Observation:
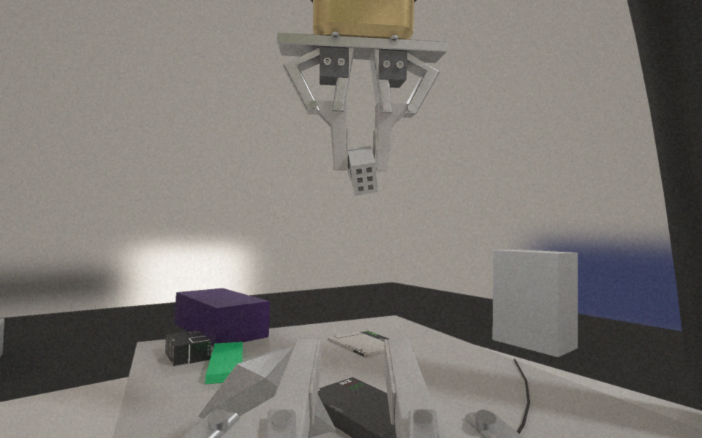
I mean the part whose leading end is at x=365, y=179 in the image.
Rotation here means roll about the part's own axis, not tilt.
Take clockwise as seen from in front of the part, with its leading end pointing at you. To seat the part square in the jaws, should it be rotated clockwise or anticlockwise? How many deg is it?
clockwise, 9 degrees

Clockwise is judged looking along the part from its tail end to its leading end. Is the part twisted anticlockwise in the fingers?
no
